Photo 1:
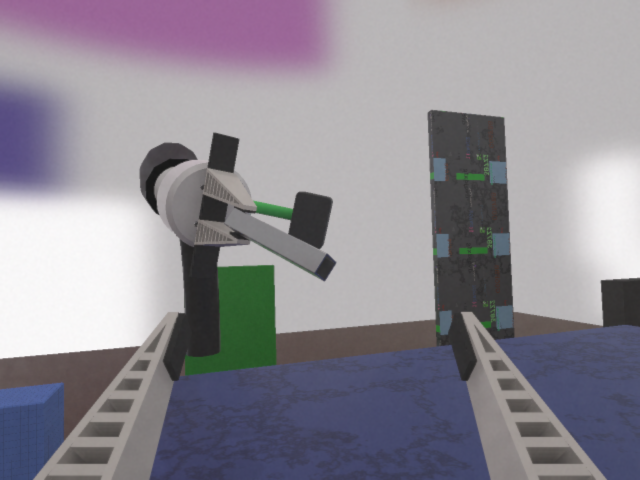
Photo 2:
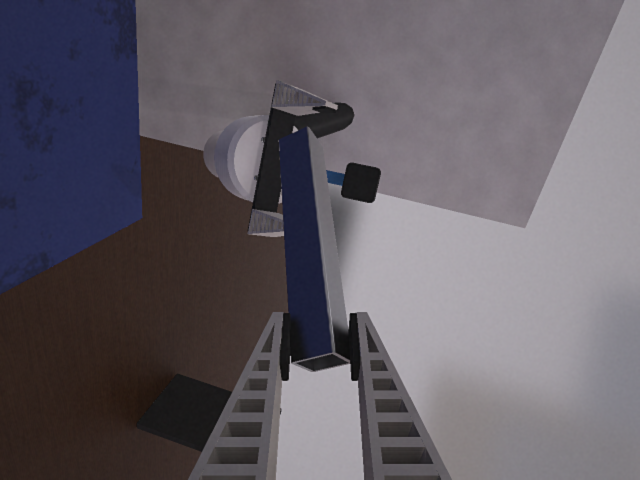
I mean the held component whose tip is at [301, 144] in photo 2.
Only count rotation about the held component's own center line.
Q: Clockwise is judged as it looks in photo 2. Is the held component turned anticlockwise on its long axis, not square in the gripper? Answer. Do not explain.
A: Yes

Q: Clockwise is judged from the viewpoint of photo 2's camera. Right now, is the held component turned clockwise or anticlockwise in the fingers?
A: Anticlockwise
